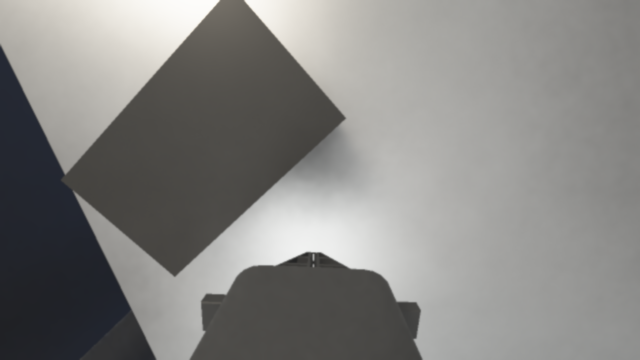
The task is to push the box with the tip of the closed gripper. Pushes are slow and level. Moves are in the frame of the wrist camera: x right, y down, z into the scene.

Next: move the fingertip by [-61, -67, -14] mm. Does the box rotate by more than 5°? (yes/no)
no

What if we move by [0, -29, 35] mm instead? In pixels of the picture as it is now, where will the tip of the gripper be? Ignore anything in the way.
[314, 205]

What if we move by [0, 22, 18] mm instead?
[314, 276]

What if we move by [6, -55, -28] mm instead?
[323, 171]
